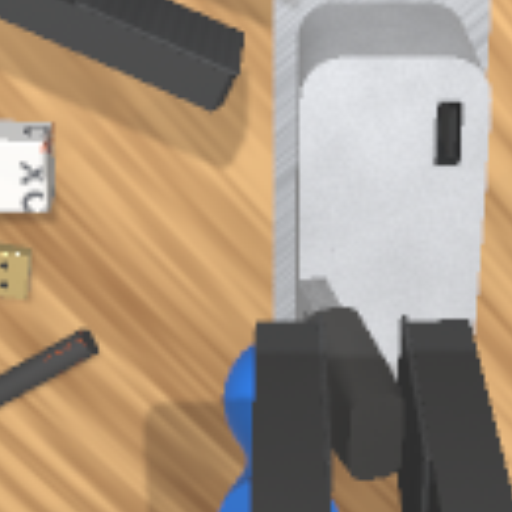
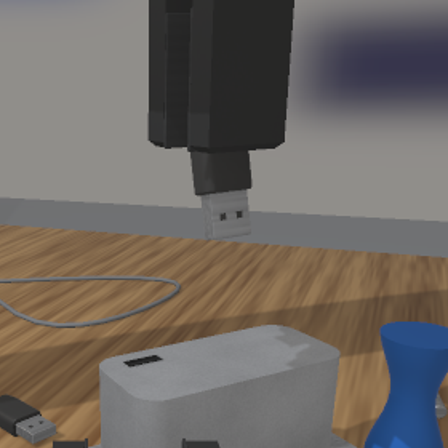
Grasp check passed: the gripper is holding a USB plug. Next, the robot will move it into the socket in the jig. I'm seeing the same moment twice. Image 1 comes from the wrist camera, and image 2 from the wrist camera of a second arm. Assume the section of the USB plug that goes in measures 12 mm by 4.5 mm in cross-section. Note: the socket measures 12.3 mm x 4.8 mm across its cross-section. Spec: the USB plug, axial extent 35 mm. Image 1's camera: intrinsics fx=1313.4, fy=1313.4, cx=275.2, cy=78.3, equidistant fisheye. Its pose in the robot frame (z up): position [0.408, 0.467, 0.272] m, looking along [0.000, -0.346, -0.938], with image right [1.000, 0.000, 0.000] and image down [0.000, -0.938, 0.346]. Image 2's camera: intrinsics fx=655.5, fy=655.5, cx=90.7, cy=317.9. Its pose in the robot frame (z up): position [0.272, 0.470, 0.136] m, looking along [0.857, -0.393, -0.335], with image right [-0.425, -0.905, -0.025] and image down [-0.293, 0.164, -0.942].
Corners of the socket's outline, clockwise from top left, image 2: (122, 362), (156, 354), (163, 359), (129, 367)
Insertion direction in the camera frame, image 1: [0.00, -0.35, 0.94]

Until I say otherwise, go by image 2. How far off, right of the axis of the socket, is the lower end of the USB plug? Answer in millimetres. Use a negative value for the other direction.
23.8

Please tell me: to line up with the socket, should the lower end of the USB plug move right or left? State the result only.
Left

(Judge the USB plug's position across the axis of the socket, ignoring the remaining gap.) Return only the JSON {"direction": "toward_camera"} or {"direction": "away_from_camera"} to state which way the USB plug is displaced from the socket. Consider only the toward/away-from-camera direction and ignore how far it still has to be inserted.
{"direction": "toward_camera"}

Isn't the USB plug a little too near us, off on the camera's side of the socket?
Yes
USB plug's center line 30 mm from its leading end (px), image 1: (365, 417)
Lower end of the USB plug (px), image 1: (311, 312)
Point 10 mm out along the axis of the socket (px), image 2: (143, 331)
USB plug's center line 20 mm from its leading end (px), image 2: (220, 161)

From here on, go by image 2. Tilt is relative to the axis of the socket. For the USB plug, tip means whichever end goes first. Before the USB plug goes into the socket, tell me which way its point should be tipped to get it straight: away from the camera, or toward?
Away

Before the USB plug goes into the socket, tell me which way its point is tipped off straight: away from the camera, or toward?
Toward
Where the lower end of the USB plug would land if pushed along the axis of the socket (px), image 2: (221, 384)
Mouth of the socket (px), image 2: (143, 360)

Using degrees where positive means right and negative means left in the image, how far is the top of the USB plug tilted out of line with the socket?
-7.8°

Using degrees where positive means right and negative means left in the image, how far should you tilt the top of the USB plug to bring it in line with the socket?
7.8°
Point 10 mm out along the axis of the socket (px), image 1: (455, 156)
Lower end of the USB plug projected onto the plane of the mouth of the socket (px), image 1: (305, 192)
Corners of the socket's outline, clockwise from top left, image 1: (436, 102), (463, 102), (459, 165), (433, 165)
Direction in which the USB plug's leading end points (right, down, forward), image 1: [-0.22, -0.32, 0.92]
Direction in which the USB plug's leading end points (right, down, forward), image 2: [0.13, 0.98, 0.14]
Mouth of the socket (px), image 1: (448, 134)
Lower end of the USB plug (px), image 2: (228, 237)

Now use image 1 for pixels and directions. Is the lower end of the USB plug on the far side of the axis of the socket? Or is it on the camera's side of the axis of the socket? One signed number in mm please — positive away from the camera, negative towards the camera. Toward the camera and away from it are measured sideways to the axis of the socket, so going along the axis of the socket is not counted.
6.5

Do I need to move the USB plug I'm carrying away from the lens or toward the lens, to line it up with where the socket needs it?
I need to move it toward the lens.
